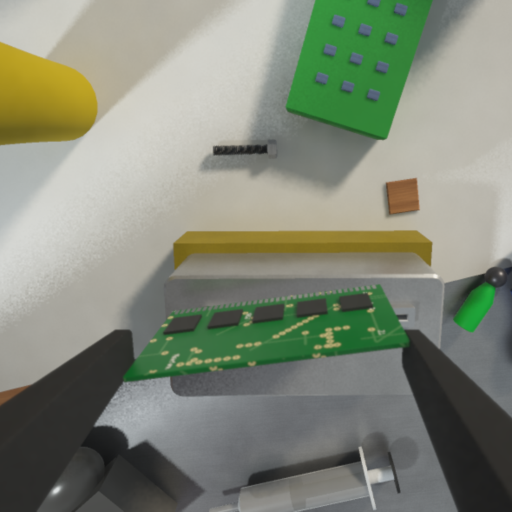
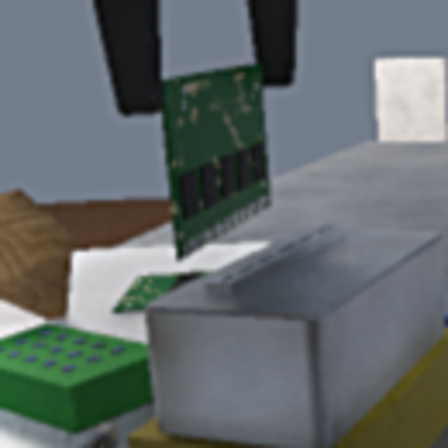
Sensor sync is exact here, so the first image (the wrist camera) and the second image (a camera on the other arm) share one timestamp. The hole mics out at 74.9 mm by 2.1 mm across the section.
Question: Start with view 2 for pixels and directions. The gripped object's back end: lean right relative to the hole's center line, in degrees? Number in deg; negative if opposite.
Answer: -0.6
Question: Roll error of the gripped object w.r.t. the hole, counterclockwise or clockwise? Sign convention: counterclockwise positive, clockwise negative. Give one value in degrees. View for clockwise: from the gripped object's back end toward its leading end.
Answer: 7.8
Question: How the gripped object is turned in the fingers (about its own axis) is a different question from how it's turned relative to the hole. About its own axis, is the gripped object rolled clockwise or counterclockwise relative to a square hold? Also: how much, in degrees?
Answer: 7.8 degrees counterclockwise
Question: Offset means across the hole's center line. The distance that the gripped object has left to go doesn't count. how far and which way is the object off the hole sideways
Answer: 15 mm left
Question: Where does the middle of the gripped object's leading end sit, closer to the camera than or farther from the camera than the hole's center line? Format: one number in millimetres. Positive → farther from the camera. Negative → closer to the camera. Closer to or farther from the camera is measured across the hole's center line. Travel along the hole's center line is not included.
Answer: -6
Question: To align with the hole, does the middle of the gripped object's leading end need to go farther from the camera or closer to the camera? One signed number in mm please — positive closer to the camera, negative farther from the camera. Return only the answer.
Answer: -6
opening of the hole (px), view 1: (309, 318)
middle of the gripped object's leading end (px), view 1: (276, 299)
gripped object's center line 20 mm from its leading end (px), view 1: (272, 321)
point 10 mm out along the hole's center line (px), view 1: (310, 329)
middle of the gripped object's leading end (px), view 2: (229, 229)
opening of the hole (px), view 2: (282, 249)
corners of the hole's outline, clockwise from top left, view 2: (220, 278), (326, 226), (332, 226), (227, 279)
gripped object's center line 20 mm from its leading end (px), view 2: (223, 161)
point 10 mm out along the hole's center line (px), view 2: (280, 216)
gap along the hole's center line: 8 mm
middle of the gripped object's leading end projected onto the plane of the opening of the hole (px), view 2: (231, 257)
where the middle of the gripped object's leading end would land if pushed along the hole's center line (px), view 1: (277, 291)
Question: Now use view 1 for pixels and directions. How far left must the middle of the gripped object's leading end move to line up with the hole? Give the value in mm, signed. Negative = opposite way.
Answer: -12
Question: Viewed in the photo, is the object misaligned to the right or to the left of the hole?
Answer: Left
